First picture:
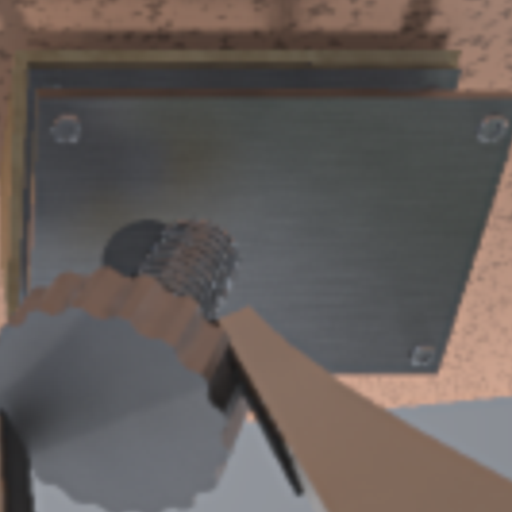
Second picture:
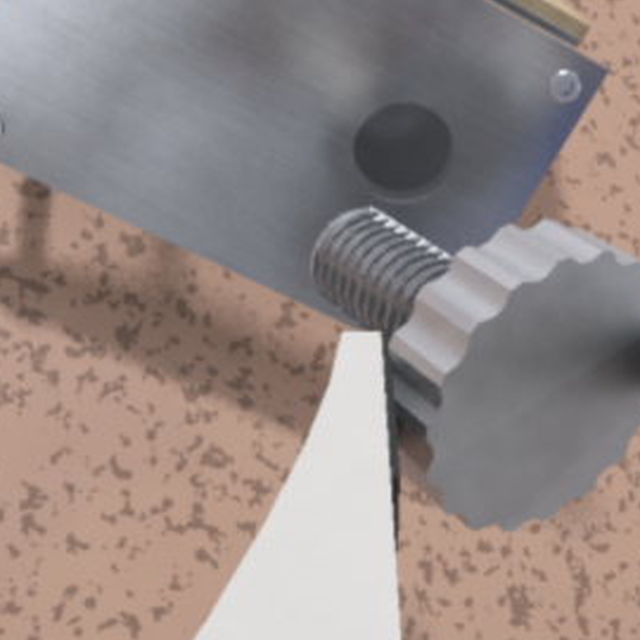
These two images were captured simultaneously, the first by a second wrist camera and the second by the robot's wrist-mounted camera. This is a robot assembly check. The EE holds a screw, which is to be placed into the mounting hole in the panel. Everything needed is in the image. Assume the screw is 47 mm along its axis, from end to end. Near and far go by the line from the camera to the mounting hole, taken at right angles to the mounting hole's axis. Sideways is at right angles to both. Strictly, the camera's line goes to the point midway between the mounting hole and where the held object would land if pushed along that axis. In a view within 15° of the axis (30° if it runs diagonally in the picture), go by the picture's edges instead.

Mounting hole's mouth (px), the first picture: [143, 260]
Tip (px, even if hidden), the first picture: [198, 256]
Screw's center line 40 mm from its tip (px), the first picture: [115, 390]
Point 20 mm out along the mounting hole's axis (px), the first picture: [162, 301]
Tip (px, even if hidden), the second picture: [353, 254]
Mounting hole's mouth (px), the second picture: [403, 154]
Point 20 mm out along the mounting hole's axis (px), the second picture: [410, 191]
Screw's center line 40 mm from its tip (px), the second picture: [518, 372]
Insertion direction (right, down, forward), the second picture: [0.00, -0.47, 0.88]
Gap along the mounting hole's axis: 25 mm
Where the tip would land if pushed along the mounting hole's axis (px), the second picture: [351, 201]
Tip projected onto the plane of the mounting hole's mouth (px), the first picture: [169, 207]
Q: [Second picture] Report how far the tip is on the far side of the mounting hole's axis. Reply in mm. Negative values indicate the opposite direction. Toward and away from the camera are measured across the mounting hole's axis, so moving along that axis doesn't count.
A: 7
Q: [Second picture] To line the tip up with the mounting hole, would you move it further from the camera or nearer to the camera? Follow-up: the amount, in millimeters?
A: Nearer, 7 mm
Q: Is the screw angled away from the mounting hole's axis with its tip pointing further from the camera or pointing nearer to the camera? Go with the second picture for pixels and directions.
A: Nearer
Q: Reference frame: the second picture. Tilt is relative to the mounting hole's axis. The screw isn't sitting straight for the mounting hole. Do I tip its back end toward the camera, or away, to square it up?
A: Toward
